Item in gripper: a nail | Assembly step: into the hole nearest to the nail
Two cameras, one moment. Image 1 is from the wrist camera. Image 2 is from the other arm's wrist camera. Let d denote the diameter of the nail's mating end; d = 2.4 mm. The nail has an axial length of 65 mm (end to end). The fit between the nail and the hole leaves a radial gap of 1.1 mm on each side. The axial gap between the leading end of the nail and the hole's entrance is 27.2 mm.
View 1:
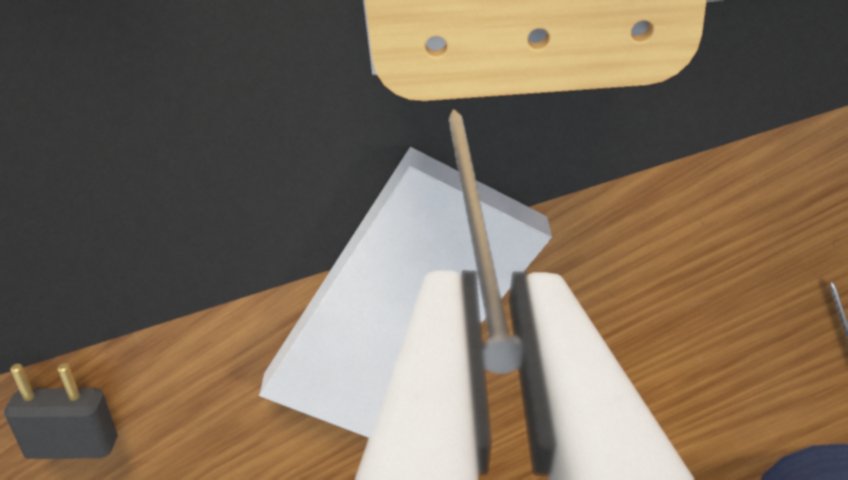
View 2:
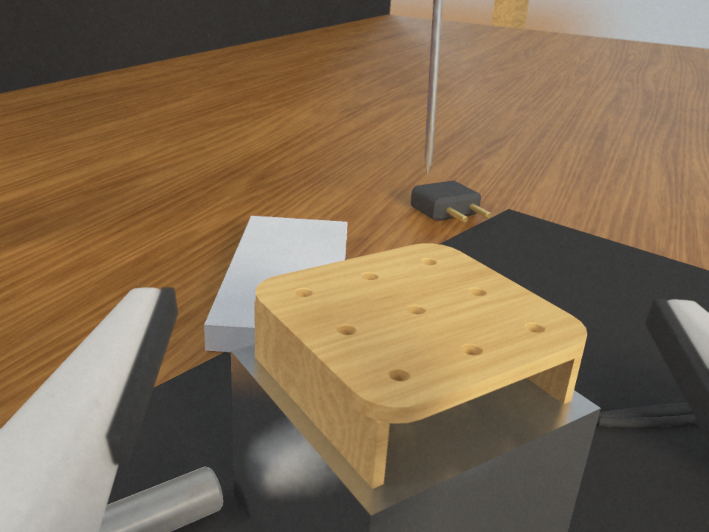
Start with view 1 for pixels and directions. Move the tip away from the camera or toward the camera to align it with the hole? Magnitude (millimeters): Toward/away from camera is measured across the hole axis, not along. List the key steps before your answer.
View 1: tip at [453, 110], hole at [436, 47]
View 2: tip at [427, 174], hole at [428, 261]
Let g be the gap along the axis, d the offset away from view 1's camera, and s the offset to the right in view 1
s ≈ 2.8 mm
In view 1 it looks 11.5 mm out along the axis: 0.37 g + 0.93 d - 0.02 s = 11.5
In view 2 it looks 24.5 mm out along the axis: 0.91 g + 0.32 d - 0.28 s = 24.5
Solving: g = 27.2 mm, d = 1.6 mm
Answer: 1.6 mm toward
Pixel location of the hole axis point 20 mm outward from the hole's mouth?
[437, 86]
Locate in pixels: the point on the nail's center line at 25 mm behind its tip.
[467, 180]
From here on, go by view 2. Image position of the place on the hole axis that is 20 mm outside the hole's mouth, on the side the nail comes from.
[436, 199]
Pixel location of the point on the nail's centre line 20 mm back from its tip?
[431, 104]
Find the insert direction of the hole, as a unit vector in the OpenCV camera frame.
[-0.06, 0.90, 0.44]
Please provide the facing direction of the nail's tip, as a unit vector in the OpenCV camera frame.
[-0.01, 0.89, 0.46]
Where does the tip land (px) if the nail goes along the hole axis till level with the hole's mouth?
[417, 260]
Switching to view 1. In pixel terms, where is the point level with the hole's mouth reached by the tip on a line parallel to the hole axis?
[449, 54]
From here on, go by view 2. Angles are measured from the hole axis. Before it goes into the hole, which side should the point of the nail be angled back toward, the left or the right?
It should be angled back toward the left.
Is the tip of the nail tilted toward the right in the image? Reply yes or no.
yes
